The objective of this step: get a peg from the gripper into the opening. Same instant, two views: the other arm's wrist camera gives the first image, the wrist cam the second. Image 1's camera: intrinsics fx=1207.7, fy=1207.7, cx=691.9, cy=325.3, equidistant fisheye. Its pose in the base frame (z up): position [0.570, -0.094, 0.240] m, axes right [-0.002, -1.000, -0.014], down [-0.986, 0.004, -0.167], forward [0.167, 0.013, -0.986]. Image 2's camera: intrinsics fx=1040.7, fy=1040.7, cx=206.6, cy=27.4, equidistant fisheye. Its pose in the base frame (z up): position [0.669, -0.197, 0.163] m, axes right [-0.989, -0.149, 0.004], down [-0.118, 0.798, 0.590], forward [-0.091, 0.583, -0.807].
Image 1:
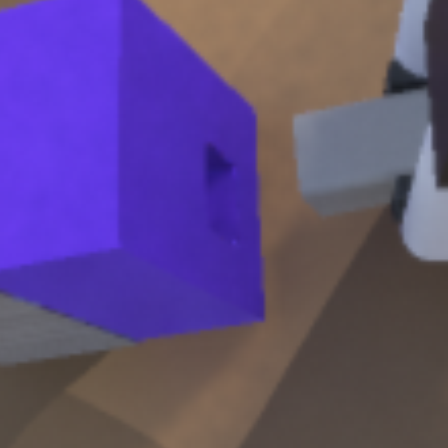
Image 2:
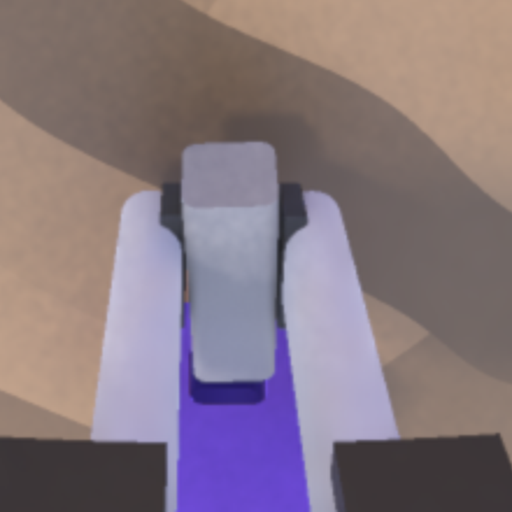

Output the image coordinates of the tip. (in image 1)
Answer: [309, 167]
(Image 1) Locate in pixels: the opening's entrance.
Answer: [222, 195]
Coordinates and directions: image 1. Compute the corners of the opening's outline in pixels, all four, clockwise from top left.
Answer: [205, 141], [237, 166], [240, 246], [207, 225]
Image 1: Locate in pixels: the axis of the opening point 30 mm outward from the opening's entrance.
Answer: [364, 170]
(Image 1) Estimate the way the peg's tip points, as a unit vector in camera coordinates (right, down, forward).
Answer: [-0.98, 0.18, -0.04]
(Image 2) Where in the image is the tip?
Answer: [233, 349]
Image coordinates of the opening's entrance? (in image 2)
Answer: [227, 372]
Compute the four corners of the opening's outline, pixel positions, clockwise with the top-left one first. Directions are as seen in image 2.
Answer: [191, 343], [263, 343], [266, 403], [190, 402]
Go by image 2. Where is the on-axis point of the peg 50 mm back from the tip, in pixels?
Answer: [229, 179]
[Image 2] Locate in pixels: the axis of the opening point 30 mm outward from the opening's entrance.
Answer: [232, 292]
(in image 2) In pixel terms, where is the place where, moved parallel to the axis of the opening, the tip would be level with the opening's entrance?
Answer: [230, 403]
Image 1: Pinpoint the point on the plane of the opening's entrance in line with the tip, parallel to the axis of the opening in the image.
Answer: [206, 185]
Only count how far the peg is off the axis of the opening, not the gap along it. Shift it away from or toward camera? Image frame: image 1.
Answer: Away
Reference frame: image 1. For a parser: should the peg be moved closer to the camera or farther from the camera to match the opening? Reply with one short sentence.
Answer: It should be moved farther from the camera.
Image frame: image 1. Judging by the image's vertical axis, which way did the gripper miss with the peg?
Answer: Up
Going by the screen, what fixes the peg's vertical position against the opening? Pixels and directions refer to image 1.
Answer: Bring it lower
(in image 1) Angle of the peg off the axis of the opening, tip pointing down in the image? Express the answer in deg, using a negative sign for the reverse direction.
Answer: +2
